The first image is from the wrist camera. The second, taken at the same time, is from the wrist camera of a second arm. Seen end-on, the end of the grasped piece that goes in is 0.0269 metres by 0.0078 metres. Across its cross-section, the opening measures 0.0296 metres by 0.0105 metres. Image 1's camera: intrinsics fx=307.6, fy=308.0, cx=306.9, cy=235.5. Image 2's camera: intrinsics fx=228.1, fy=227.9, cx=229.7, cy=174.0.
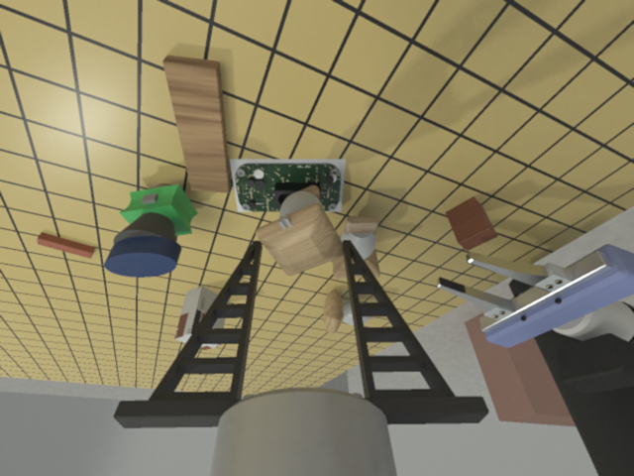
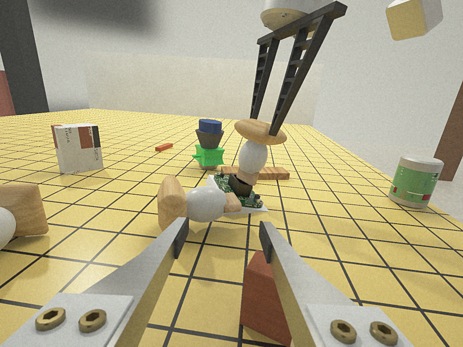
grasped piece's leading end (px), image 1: (302, 194)
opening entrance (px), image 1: (297, 199)
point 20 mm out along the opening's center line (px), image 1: (297, 214)
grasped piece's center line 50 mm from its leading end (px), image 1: (302, 236)
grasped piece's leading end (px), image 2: (245, 181)
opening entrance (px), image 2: (240, 179)
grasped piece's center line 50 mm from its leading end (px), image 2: (259, 136)
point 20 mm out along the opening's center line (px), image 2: (246, 162)
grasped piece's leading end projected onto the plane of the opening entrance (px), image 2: (245, 181)
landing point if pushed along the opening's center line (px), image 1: (302, 194)

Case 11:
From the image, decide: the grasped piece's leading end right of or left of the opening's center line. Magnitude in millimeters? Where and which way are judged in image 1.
right, 3.2 mm

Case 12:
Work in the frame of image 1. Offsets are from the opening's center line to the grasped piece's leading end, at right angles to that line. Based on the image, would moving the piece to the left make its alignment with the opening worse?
No

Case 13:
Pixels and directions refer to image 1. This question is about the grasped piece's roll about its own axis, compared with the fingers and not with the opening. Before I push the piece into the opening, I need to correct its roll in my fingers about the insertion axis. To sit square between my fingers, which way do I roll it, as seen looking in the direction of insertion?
Clockwise

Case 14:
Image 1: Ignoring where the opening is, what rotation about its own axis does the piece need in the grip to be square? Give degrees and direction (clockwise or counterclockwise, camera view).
27.3° clockwise

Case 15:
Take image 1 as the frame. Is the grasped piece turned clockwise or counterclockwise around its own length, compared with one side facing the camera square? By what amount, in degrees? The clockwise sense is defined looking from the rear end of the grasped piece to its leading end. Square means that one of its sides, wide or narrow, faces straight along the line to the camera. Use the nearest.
counterclockwise, 27.4°

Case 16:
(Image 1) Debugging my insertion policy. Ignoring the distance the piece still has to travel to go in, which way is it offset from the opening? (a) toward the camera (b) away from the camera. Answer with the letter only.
a

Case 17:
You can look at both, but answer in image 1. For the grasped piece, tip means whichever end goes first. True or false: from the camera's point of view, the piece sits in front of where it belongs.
True

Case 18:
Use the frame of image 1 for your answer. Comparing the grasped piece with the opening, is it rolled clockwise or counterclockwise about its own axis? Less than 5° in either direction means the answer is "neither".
counterclockwise

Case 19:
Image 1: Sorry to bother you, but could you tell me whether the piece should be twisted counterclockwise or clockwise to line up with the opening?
Clockwise
